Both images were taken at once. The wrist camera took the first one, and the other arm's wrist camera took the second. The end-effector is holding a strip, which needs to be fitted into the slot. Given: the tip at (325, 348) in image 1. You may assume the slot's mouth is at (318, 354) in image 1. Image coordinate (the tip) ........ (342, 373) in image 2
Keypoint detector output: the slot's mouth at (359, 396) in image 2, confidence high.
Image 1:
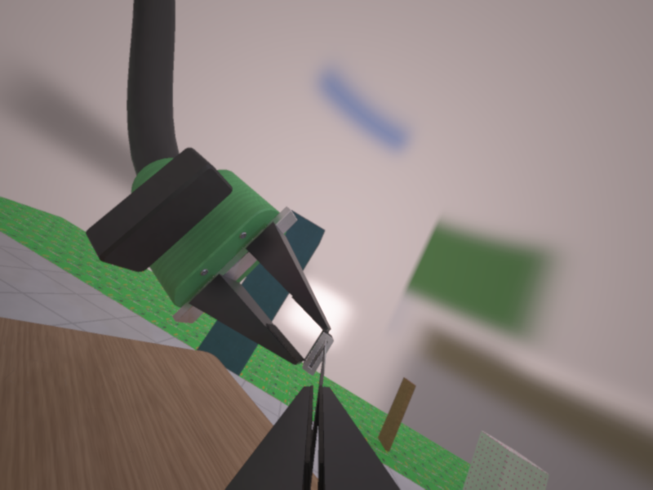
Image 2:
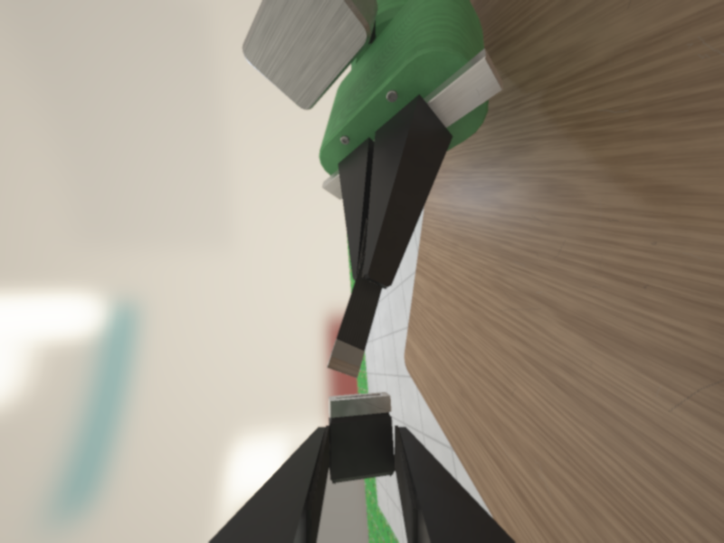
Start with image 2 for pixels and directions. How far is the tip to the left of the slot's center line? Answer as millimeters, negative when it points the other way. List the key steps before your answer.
Tip at (342, 373), slot at (359, 396)
Gap along the axis ≈ 7.8 mm
Pushed straight in, it lands at (343, 397)
Its miss has a component of 16.1 px left
Scale that way ≈ 2.87 px/mm
Offset = 16.1 / 2.87 = 5.6 mm
Answer: 5.6

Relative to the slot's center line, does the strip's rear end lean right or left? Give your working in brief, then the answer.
Tip at (342, 373)
30 mm back along its center line: (365, 296)
If it were straight, that would be at (340, 290)
The difference has a component of 25.2 px right
At about 2.54 px/mm, that's 25.2 / 2.54 = 9.9 mm
Its rear end leans asin(9.9 / 30) = 19° that way, so its tip points left
Answer: right

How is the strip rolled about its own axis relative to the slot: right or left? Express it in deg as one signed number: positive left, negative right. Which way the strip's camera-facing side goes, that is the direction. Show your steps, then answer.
Across its tip, its midline runs from (326, 367) to (356, 378)
Matched to the slot, that would run from (323, 367) to (361, 379)
So it's rolled about 31° right
Answer: -31

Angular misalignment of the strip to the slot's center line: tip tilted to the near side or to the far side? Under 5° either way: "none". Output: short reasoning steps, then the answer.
If it were straight, the strip would be seen about 83° from end-on
It's seen about 92° from end-on
Its rear end leans 92 - 83 = 9° to the far side, so its tip points to the near side
Answer: near side
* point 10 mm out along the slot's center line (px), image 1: (318, 358)
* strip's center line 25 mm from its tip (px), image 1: (321, 382)
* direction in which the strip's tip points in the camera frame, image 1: [0.07, -0.11, 0.99]
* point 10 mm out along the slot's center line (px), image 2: (357, 365)
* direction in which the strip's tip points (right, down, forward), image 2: [-0.28, 0.87, -0.40]
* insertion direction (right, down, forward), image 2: [0.04, 0.97, -0.25]
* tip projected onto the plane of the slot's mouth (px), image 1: (325, 345)
